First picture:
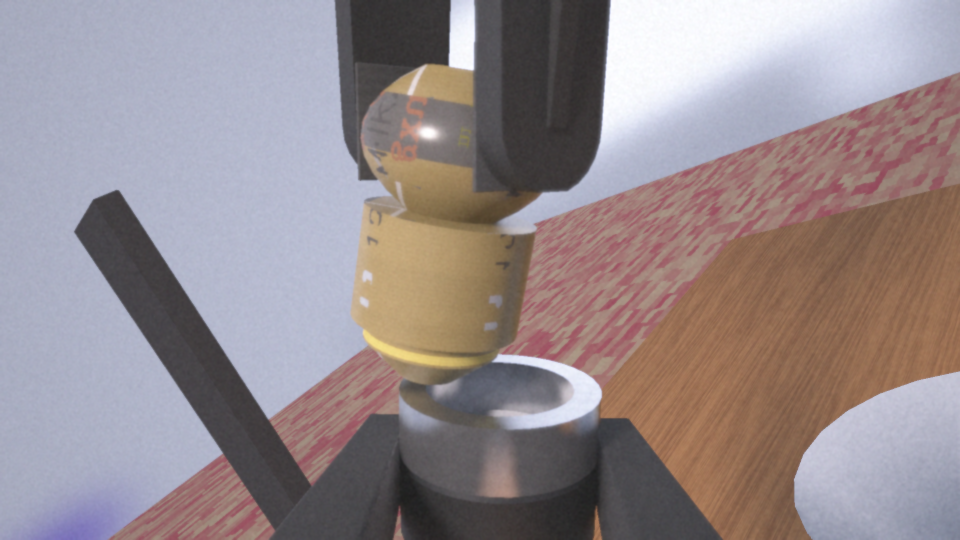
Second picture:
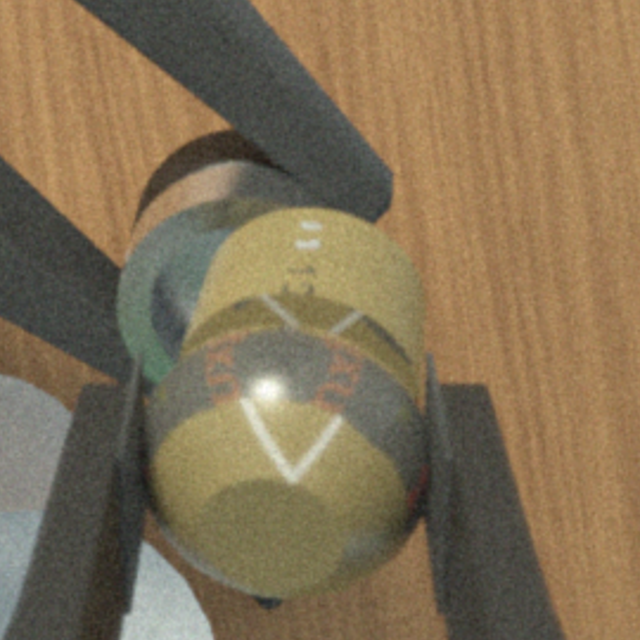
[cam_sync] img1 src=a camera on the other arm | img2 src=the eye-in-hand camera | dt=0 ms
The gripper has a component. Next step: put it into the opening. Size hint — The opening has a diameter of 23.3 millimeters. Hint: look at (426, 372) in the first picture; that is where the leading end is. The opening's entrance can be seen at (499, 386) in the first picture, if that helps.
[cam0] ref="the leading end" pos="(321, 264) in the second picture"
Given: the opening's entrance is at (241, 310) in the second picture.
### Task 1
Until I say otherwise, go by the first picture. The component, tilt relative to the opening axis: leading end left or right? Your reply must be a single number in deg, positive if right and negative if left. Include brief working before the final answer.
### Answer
Leading end at (426, 372)
30 mm back along its center line: (454, 189)
If it were straight, that would be at (426, 186)
The difference has a component of 29.1 px right
At about 6.56 px/mm, that's 29.1 / 6.56 = 4.4 mm
Its back end leans asin(4.4 / 30) = 8° that way, so its leading end points left
Answer: -8
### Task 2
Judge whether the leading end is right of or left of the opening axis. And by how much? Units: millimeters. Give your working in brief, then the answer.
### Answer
Leading end at (426, 372), opening at (499, 386)
Gap along the axis ≈ 0.9 mm
Pushed straight in, it lands at (426, 377)
Its miss has a component of 73.3 px left
Scale that way ≈ 6.26 px/mm
Offset = 73.3 / 6.26 = 11.7 mm
Answer: Left, 11.7 mm
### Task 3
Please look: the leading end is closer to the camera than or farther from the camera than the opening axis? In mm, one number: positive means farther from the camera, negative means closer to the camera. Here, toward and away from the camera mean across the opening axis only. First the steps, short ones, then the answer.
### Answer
The first picture: leading end at (426, 372), opening at (499, 386)
The second picture: leading end at (321, 264), opening at (241, 310)
Let g be the gap along the axis, d the offset away from the first picture's camera, and s the offset to the right in the first picture
s ≈ -11.7 mm
In the first picture it looks 1.9 mm out along the axis: 0.93 g + 0.36 d + 0.02 s = 1.9
In the second picture it looks 9.7 mm across the axis (right is positive): 0.83 d - 0.56 s = 9.7
Solving: g = 0.8 mm, d = 3.8 mm
Answer: 3.8
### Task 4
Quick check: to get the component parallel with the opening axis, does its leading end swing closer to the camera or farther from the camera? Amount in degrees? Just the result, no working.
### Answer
Closer, 3°
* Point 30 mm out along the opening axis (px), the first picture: (503, 194)
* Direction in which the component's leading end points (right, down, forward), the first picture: [-0.16, 0.96, 0.23]
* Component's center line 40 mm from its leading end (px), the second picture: (280, 484)
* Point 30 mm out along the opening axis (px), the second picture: (232, 450)
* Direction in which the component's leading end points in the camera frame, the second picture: [0.13, -0.46, 0.88]
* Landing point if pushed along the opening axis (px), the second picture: (321, 261)
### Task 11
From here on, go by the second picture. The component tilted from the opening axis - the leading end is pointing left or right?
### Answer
Right
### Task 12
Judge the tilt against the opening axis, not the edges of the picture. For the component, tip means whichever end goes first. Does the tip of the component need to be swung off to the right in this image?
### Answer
No.
